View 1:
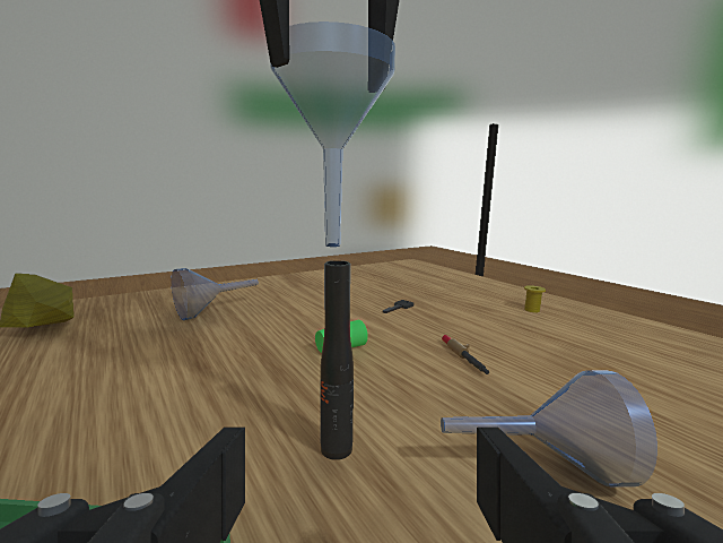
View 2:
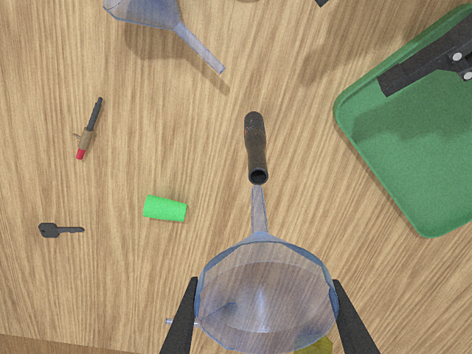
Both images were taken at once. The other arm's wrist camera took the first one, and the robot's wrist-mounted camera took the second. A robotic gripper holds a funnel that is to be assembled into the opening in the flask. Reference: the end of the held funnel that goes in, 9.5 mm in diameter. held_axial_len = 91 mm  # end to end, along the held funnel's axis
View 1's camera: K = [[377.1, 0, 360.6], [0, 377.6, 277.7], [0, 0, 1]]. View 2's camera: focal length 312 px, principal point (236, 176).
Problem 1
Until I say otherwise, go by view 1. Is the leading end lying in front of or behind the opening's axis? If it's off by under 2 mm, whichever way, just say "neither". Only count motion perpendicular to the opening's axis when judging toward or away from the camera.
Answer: Behind
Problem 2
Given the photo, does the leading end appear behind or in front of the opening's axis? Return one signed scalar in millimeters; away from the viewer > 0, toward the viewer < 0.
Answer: 4.3
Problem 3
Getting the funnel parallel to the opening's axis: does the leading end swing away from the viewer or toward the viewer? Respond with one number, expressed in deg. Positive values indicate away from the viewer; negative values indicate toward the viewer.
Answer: 0
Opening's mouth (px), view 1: (337, 262)
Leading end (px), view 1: (332, 245)
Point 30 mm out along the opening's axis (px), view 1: (337, 202)
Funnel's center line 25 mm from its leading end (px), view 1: (332, 195)
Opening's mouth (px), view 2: (258, 176)
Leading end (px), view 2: (257, 189)
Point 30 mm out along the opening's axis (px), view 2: (260, 202)
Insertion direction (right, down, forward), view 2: [0.02, -0.50, 0.87]
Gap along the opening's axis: 8.0 mm
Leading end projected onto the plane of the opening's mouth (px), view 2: (256, 183)
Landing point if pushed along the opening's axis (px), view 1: (332, 261)
